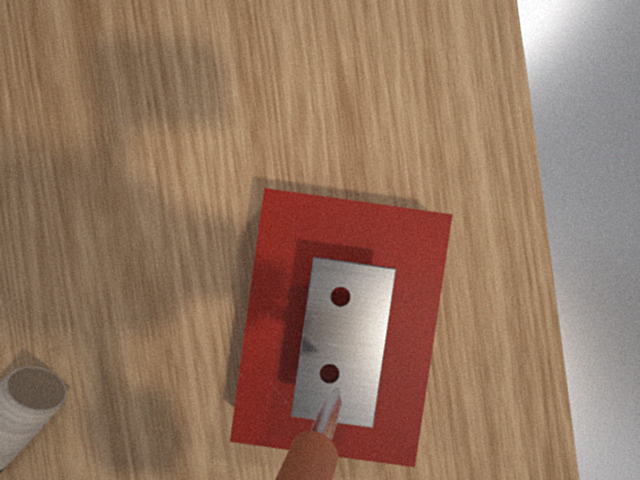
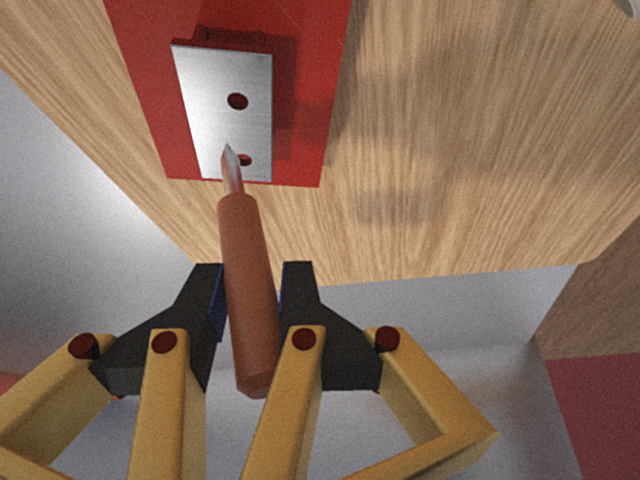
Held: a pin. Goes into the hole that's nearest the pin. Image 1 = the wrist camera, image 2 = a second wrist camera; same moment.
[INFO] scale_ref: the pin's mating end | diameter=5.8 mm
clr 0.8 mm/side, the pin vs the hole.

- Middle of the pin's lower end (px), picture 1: [338, 388]
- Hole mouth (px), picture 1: [329, 373]
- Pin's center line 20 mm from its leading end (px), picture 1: [323, 428]
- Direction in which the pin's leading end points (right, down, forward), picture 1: [0.24, -0.12, 0.96]
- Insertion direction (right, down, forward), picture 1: [0.00, -0.02, 1.00]
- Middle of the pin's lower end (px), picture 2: [226, 143]
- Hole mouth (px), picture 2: [237, 101]
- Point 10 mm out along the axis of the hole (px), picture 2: [234, 121]
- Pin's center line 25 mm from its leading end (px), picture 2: [235, 196]
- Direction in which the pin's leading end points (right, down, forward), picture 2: [-0.25, -0.76, 0.60]
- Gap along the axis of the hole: 18 mm
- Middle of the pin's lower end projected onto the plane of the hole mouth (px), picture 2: [233, 107]
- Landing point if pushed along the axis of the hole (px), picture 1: [335, 367]
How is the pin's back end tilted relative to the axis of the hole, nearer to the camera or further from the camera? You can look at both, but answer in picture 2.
Nearer
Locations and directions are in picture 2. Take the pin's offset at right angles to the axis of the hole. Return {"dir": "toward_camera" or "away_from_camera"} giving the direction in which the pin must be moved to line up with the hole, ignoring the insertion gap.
{"dir": "toward_camera"}
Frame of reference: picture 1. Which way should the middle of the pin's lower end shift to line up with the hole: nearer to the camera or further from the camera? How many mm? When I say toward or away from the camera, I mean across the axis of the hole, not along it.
2 mm further
